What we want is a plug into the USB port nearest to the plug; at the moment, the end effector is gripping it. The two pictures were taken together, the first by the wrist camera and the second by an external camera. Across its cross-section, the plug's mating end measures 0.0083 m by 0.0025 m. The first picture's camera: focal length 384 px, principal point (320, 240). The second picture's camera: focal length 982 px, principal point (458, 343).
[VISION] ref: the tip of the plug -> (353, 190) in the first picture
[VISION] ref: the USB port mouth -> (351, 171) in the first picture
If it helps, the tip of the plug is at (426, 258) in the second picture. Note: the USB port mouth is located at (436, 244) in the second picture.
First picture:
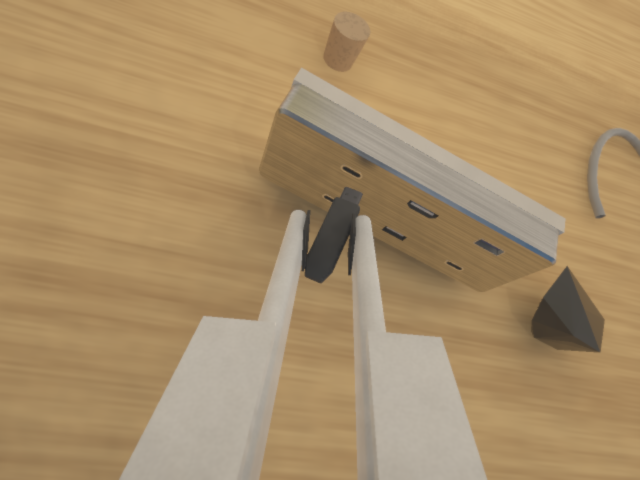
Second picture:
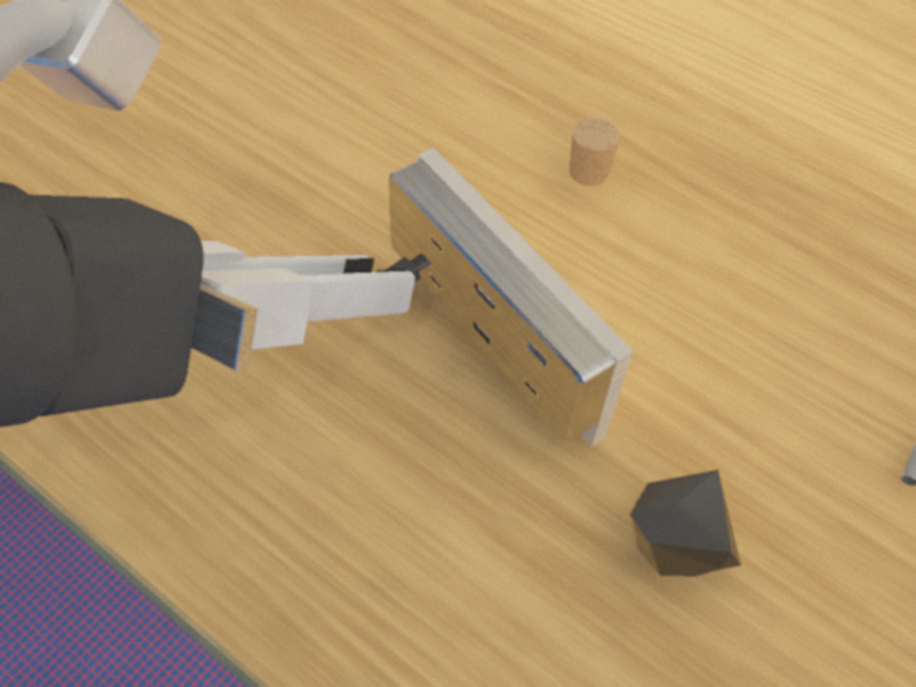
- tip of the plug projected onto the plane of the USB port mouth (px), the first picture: (360, 176)

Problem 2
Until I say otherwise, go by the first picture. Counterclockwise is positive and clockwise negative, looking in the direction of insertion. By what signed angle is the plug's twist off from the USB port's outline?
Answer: +15°

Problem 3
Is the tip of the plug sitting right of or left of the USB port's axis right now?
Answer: right

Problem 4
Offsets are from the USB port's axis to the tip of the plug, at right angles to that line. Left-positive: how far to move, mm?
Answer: 4 mm

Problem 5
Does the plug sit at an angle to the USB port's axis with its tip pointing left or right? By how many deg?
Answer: right, 1 degree
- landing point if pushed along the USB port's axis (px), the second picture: (441, 250)
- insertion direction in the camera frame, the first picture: [0.36, -0.80, 0.47]
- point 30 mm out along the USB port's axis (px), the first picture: (326, 226)
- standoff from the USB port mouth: 8 mm
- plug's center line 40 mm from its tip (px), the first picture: (314, 275)
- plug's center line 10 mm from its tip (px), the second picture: (407, 270)

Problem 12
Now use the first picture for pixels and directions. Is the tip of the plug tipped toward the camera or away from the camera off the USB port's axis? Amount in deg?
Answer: toward, 10 degrees
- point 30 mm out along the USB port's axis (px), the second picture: (378, 274)
